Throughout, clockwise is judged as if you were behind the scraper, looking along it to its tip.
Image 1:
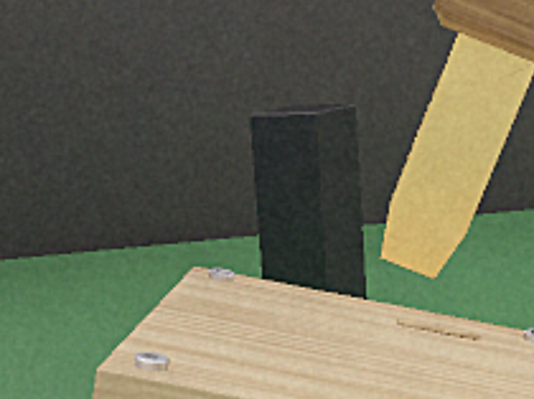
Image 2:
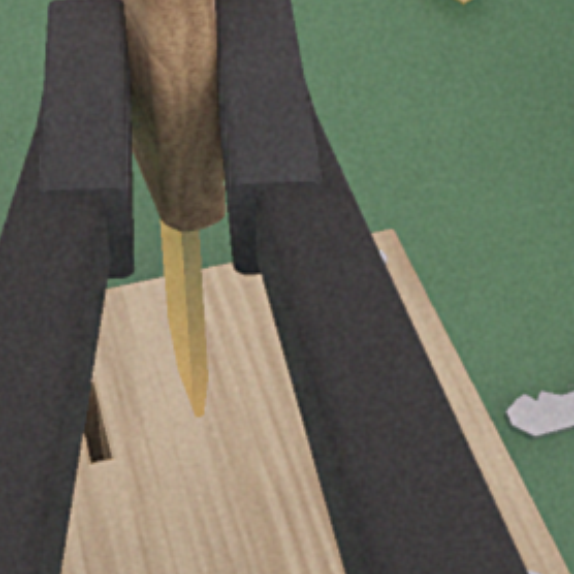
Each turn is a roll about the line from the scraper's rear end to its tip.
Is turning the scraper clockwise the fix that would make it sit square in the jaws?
yes
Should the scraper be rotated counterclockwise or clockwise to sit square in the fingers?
clockwise
